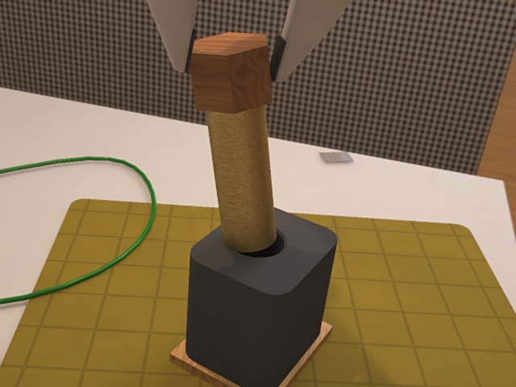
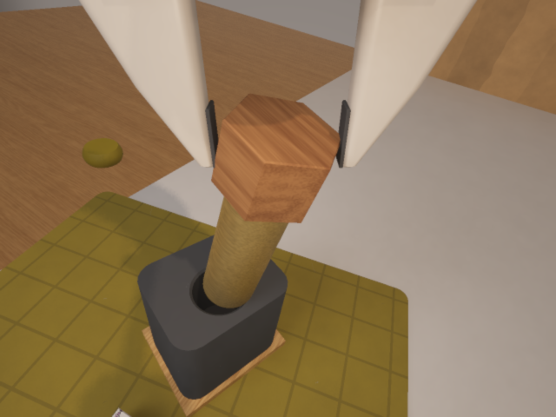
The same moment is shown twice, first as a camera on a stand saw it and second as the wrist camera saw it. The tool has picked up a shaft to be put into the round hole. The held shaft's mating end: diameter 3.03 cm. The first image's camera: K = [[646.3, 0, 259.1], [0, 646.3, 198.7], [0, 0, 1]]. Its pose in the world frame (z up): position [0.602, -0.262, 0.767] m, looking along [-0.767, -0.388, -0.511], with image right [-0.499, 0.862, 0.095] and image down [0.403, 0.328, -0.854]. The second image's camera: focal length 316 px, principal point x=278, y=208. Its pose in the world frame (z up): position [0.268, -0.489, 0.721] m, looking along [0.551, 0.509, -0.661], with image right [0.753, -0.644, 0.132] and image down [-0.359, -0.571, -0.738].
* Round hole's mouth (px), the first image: x=256, y=239
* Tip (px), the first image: x=249, y=237
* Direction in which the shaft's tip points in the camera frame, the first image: [0.09, 0.87, 0.48]
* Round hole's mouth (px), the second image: x=220, y=288
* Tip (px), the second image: x=229, y=283
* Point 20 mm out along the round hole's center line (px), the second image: x=220, y=267
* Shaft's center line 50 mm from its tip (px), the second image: x=247, y=233
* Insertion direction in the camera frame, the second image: [-0.13, 0.74, 0.66]
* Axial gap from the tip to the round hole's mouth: 3.0 mm
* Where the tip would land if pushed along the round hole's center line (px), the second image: x=229, y=286
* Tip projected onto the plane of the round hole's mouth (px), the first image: x=249, y=241
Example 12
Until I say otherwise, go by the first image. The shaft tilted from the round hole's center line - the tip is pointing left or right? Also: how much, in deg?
Right, 11°
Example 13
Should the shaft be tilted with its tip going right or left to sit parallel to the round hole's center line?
Left
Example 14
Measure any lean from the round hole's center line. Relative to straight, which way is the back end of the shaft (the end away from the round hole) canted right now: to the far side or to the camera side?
Far side
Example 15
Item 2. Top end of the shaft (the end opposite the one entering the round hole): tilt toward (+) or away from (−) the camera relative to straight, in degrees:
-2°
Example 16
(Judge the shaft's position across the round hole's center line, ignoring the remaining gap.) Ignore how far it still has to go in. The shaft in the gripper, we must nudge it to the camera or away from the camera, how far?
Away from the camera, 3.4 mm.
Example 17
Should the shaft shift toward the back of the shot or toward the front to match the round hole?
Toward the back
